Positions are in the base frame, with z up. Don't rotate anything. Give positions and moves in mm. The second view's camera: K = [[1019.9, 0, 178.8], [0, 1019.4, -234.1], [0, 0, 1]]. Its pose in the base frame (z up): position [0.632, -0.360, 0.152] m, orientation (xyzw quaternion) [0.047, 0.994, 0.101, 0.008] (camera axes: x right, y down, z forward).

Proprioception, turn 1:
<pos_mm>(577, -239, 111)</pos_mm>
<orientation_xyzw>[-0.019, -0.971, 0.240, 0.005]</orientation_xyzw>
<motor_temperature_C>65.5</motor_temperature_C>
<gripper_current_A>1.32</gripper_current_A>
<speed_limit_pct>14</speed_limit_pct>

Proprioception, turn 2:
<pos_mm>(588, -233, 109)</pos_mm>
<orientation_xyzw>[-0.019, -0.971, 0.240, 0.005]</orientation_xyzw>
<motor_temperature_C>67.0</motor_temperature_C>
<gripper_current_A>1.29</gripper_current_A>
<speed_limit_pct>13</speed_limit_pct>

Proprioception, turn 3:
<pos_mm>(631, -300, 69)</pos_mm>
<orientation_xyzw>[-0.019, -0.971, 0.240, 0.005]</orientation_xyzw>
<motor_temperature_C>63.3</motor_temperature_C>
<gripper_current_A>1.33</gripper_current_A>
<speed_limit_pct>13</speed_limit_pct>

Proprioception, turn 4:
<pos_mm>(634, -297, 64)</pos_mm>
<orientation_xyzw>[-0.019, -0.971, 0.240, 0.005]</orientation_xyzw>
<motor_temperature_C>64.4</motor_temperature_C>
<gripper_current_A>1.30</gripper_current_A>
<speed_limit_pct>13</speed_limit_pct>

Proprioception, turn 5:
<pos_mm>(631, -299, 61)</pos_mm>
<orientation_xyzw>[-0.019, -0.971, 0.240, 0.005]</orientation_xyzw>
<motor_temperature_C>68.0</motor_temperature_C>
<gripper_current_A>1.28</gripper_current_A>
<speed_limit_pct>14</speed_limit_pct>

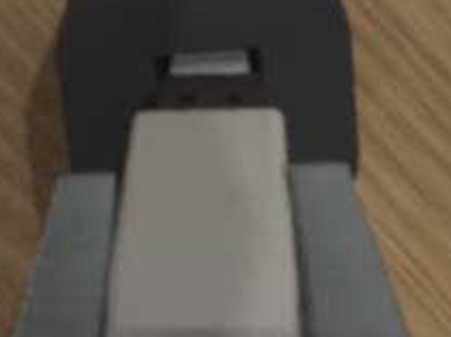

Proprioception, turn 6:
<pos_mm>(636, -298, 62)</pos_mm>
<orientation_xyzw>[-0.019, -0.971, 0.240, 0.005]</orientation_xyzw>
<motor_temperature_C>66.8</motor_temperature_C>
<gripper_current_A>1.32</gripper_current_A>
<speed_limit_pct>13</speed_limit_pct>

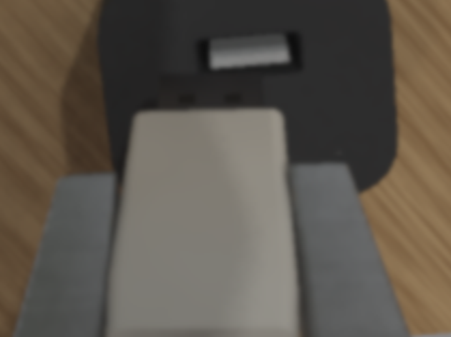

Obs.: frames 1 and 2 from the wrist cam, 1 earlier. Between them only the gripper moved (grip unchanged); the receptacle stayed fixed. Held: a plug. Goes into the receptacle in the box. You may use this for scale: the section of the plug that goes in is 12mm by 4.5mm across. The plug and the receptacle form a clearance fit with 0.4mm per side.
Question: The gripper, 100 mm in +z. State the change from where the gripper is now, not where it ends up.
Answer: (0, 0, 100)
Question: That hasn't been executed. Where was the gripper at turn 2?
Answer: (588, -233, 109)
